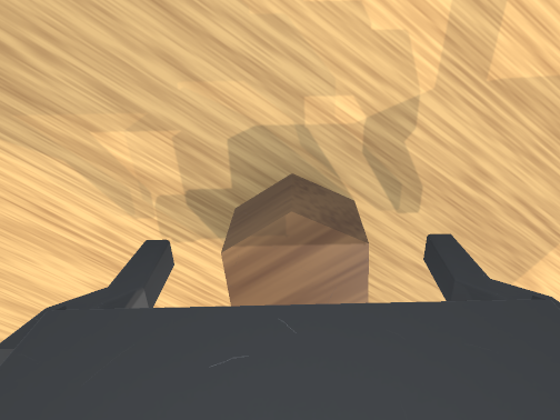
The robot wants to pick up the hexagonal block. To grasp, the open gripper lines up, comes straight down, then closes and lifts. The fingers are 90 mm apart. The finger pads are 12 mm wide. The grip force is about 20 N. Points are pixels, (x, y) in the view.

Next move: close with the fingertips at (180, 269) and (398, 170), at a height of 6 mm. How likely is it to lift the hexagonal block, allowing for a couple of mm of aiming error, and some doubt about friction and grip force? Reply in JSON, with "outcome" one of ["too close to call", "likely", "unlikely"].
{"outcome": "too close to call"}
